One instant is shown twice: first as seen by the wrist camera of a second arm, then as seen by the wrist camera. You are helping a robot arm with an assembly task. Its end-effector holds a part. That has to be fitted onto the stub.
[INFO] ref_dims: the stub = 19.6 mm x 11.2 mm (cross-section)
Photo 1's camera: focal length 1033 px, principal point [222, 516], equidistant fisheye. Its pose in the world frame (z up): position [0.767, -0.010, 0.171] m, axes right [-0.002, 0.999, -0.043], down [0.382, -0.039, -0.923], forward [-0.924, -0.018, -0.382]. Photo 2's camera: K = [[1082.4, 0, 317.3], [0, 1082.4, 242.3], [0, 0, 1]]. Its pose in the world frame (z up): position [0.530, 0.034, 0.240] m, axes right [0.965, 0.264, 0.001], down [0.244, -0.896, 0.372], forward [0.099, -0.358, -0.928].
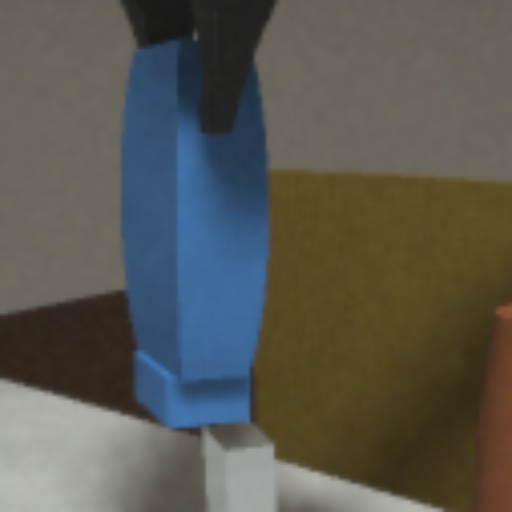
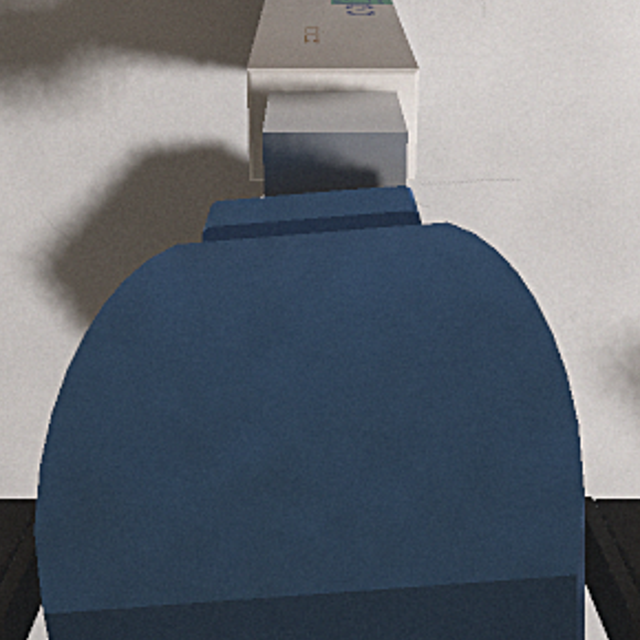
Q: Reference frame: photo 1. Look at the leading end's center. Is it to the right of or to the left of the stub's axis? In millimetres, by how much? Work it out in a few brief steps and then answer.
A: Leading end at [190, 409], stub at [237, 435]
Gap along the axis ≈ 6.6 mm
Pushed straight on, it lands at [192, 437]
Its miss has a component of 45.6 px to the left
Scale that way ≈ 4.41 px/mm
Offset = 45.6 / 4.41 = 10.3 mm
Final answer: left, 10.3 mm
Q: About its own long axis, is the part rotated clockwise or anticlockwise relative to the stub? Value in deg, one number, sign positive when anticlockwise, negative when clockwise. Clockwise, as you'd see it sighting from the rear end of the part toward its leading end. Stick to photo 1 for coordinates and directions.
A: 5
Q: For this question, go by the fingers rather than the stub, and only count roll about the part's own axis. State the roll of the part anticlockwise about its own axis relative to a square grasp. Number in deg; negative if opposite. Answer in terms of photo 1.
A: 5
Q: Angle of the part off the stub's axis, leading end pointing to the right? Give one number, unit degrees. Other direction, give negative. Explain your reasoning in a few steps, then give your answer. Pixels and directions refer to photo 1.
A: Leading end at [190, 409]
50 mm back along its center line: [188, 185]
If it were straight, that would be at [178, 186]
The difference has a component of 10.0 px to the right
At about 4.7 px/mm, that's 10.0 / 4.7 = 2.1 mm
Its rear end leans asin(2.1 / 50) = 2° that way, so its leading end points to the left
Final answer: -2
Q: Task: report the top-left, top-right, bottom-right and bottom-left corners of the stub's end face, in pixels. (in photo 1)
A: [202, 426], [249, 420], [274, 444], [225, 451]
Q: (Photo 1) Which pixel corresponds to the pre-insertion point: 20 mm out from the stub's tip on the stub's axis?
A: [234, 349]
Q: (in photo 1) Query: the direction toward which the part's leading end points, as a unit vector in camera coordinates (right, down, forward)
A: [0.00, 0.93, 0.37]
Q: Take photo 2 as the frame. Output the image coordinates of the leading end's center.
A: [316, 258]
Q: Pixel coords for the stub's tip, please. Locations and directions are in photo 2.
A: [335, 171]
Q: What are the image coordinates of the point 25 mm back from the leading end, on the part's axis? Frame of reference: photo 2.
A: [316, 335]
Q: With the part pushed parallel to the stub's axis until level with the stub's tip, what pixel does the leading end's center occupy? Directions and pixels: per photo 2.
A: [316, 240]
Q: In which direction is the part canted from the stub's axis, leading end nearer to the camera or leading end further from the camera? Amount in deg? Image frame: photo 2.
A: further, 3 degrees
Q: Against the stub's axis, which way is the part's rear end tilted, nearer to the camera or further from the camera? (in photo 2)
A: nearer
